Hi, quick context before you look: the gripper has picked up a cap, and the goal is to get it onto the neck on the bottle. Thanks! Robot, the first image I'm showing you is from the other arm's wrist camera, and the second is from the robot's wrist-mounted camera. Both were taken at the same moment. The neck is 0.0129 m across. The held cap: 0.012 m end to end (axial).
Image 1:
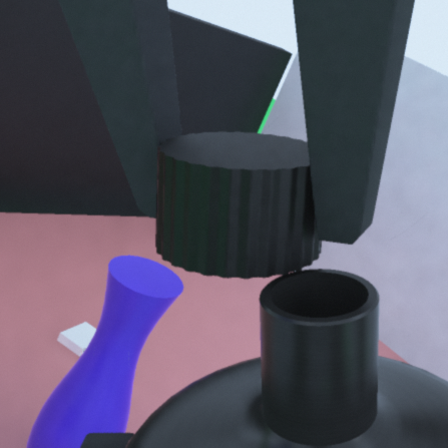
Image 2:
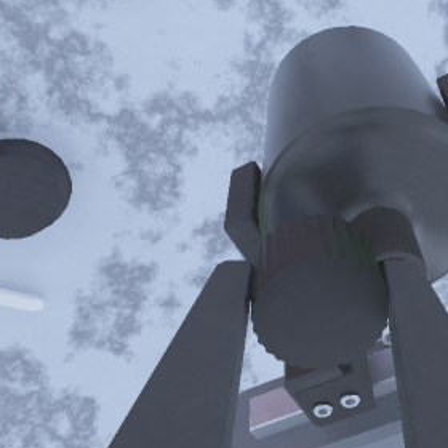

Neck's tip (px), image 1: (319, 293)
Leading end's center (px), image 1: (239, 245)
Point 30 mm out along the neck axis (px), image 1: (318, 10)
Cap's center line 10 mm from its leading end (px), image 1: (243, 165)
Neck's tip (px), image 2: (391, 283)
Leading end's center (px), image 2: (314, 267)
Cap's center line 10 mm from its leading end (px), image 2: (320, 306)
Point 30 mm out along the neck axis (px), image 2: (433, 447)
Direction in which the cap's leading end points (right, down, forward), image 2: [-0.10, -0.42, 0.90]
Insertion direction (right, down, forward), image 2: [-0.05, -0.48, 0.87]
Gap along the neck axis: 1.3 mm
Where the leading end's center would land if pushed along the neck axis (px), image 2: (313, 262)
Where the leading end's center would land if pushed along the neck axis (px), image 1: (239, 255)
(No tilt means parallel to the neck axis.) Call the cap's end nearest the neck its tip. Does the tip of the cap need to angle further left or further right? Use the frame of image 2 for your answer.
Further right
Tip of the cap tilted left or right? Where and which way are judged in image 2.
Left
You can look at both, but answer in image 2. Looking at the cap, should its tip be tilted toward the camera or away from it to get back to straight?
toward
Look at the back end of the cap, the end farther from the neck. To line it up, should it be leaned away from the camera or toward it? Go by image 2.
Away
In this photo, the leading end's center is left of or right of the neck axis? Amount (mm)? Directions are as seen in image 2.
Left, 12.2 mm
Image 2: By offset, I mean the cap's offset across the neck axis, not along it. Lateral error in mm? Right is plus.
-12.2 mm
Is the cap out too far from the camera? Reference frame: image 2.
No
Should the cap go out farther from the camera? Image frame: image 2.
Yes
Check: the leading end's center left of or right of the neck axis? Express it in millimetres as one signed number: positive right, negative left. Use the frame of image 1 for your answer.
-9.0
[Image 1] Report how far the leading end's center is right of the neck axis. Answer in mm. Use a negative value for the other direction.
-9.0
